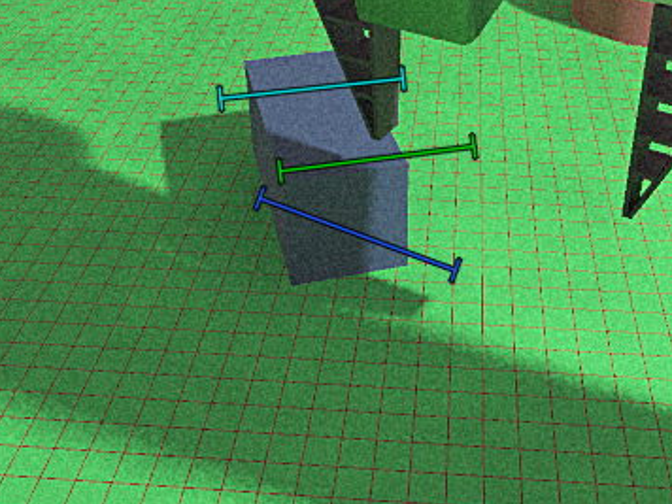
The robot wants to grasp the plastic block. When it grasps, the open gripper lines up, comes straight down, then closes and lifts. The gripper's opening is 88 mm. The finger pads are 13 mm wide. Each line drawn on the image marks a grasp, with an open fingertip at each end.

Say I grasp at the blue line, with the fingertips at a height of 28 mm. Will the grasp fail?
Yes
